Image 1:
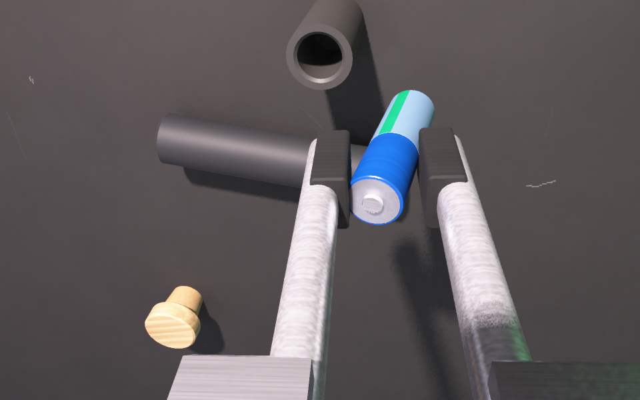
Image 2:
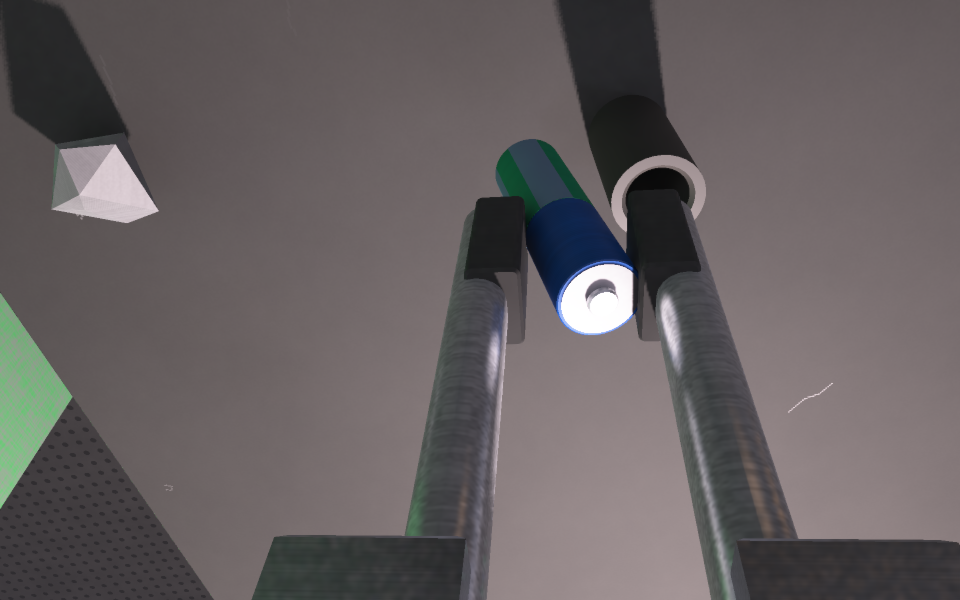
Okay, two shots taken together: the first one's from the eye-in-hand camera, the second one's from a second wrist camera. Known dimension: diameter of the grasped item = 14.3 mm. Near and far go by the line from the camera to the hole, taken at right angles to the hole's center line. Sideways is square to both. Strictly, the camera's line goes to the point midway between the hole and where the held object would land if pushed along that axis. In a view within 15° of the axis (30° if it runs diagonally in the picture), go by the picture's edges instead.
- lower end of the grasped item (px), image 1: (411, 110)
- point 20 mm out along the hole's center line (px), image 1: (307, 82)
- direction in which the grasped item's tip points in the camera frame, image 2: [-0.18, -0.55, 0.82]
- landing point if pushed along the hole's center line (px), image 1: (412, 99)
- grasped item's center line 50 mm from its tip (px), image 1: (373, 202)
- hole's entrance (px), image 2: (658, 198)
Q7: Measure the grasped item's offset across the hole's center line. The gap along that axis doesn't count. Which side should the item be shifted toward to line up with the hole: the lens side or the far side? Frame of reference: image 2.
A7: the far side
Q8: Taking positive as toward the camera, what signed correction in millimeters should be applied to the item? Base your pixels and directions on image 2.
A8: -21.9 mm
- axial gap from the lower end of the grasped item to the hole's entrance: 8.8 mm
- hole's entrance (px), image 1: (319, 58)
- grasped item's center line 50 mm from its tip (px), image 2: (601, 299)
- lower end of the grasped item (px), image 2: (528, 170)
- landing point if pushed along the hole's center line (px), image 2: (525, 153)
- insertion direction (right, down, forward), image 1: [0.17, -0.58, 0.80]
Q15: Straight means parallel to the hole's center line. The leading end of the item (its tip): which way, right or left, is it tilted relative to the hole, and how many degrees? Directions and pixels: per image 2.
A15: Left, 9.1°
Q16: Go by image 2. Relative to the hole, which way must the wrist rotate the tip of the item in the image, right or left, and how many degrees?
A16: Right, 9.1 degrees
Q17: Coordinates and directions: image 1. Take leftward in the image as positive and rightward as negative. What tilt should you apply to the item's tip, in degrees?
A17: 9.0°
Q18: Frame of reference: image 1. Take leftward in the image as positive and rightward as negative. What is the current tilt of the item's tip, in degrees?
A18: -9.0°
